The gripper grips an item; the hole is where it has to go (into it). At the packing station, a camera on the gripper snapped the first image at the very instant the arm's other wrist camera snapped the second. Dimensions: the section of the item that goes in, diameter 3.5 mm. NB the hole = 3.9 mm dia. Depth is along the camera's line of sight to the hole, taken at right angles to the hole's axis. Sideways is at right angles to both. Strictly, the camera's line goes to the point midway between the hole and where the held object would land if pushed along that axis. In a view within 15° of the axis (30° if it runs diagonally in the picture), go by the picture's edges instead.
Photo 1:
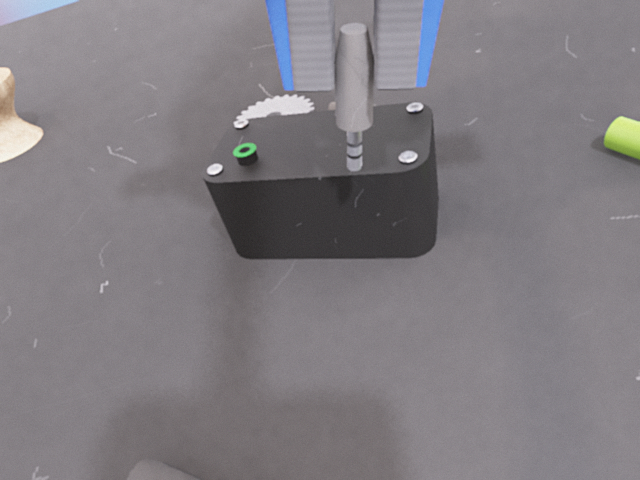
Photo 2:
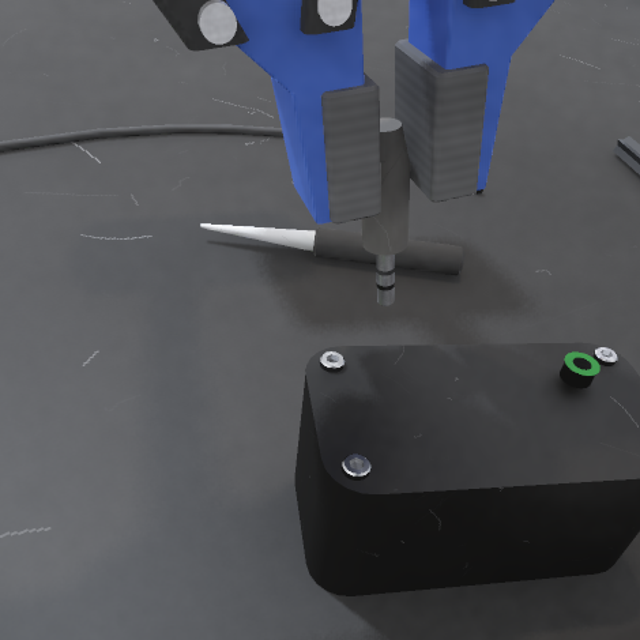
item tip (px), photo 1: [354, 168]
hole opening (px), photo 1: [244, 150]
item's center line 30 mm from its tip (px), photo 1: [354, 57]
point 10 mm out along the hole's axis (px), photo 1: [234, 121]
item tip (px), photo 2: [385, 302]
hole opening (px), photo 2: [582, 363]
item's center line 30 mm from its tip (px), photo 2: [384, 161]
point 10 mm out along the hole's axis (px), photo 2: [601, 324]
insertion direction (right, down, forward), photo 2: [-0.12, 0.70, 0.70]
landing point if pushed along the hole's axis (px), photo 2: [383, 312]
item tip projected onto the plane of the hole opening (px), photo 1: [356, 176]
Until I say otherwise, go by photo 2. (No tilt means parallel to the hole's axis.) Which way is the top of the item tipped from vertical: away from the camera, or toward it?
toward
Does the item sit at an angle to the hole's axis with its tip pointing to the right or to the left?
right
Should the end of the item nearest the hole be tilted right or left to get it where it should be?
left
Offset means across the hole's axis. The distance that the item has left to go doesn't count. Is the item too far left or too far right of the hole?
left
